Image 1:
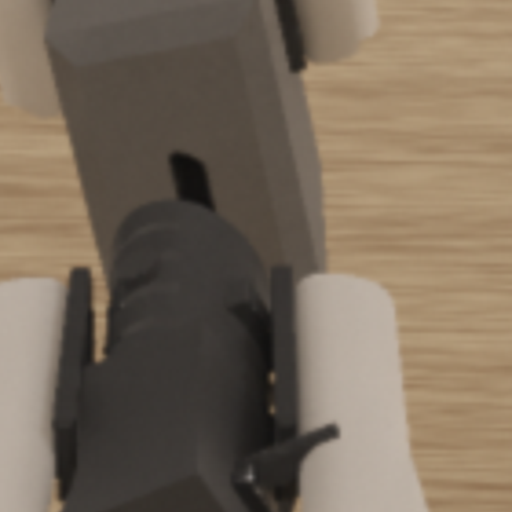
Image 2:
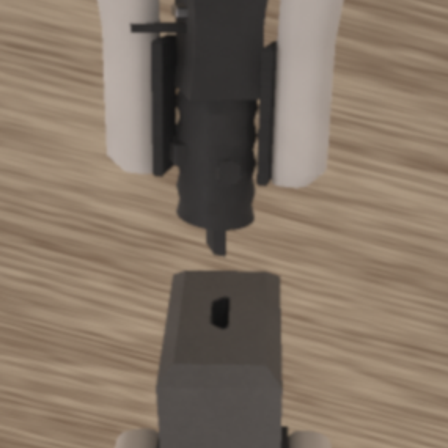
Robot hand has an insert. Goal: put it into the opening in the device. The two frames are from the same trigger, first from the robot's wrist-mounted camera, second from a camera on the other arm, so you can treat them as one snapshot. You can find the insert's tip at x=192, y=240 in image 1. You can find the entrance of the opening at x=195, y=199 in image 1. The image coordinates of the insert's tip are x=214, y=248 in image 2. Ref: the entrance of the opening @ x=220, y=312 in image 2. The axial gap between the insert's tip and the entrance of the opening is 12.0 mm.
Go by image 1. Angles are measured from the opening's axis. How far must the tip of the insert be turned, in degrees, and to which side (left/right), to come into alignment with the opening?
2 degrees, right

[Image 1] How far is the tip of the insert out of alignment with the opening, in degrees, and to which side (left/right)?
2 degrees, left

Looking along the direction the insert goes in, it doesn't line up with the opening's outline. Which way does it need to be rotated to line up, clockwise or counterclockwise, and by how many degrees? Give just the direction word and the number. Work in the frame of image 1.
clockwise 16

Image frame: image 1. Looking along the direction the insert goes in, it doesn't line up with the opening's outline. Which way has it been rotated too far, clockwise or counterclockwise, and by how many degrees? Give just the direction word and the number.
counterclockwise 16

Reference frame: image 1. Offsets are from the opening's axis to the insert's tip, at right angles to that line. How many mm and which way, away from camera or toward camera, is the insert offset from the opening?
1.6 mm toward the camera.

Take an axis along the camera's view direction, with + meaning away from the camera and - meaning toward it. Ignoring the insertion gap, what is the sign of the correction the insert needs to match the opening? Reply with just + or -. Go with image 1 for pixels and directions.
+

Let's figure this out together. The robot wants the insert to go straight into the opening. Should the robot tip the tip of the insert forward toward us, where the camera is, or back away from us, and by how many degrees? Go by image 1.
Back away from us, 11 degrees.

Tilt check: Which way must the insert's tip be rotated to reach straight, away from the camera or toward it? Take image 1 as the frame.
The tip must be rotated 11° away from the camera.
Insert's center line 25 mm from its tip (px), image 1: x=185, y=454
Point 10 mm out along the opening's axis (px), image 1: x=191, y=248
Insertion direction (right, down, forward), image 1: [0.02, -0.32, 0.95]
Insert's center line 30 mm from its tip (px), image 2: x=218, y=26
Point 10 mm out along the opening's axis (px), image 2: x=219, y=255
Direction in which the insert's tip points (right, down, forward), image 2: [-0.04, 0.90, 0.44]
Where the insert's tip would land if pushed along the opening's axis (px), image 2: x=216, y=317
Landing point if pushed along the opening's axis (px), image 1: x=198, y=180

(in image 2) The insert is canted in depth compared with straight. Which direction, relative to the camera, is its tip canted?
Toward the camera

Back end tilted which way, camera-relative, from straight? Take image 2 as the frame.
Away from the camera.
